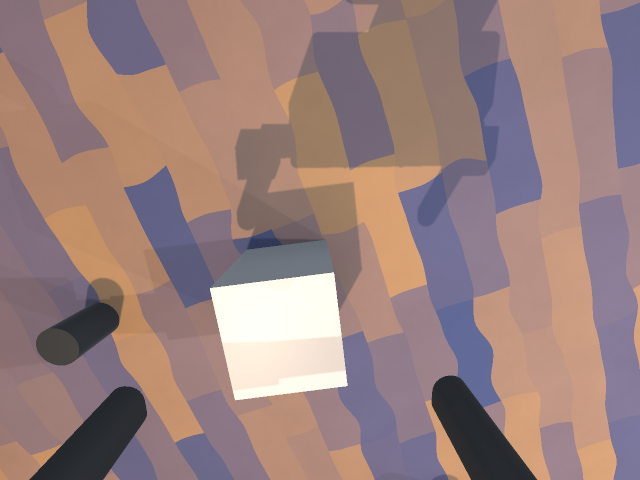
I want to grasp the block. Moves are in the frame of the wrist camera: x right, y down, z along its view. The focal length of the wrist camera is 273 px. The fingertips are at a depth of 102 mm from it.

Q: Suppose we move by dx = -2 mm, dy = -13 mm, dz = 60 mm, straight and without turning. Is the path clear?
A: Yes
